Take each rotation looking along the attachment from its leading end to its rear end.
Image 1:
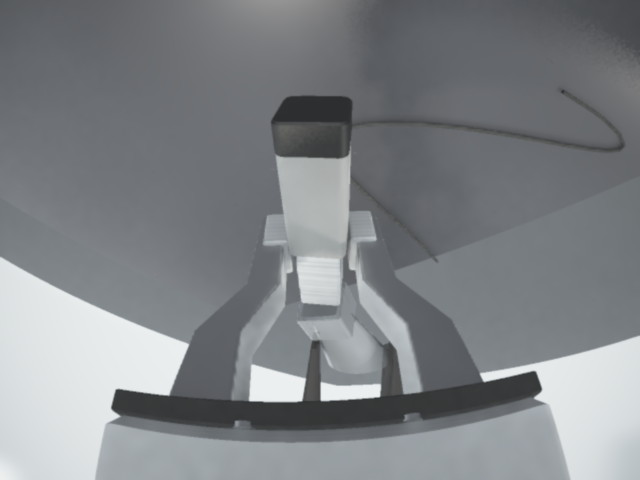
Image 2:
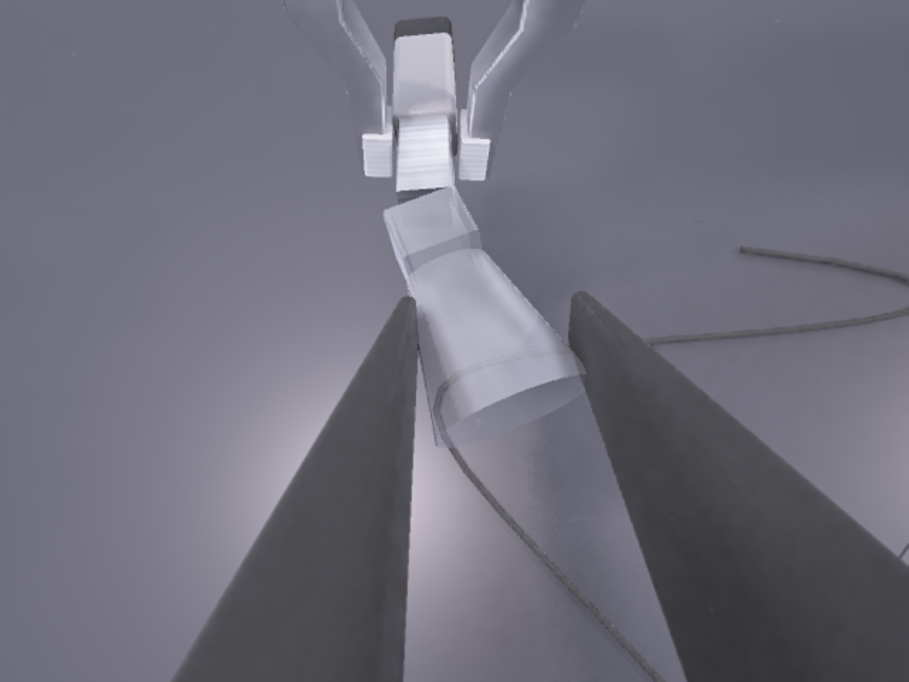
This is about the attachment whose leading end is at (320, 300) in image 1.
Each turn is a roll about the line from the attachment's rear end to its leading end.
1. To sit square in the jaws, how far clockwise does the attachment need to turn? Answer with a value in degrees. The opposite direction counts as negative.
-6.4

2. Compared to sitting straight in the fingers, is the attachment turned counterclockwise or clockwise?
clockwise
